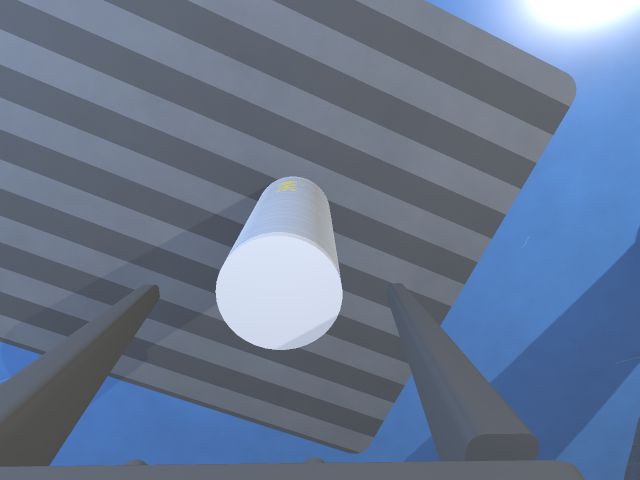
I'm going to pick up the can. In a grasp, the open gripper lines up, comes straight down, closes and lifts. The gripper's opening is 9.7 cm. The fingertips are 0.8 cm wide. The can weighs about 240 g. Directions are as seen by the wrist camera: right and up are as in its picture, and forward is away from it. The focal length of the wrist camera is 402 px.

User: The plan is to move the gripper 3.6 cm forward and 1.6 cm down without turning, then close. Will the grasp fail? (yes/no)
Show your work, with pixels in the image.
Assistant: Open fingertips: (186, 312) and (374, 311)
Their height above the table: 10.2 cm
Way in: clear.
The fingers overlap it by 3.2 cm from their tips.
They meet a corner or a slope.
That's too steep for friction to hold.
Answer: yes

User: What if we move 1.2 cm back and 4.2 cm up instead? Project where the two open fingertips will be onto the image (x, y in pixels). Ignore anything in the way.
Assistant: (146, 188) and (391, 188)

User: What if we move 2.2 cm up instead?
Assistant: (159, 239) and (386, 238)
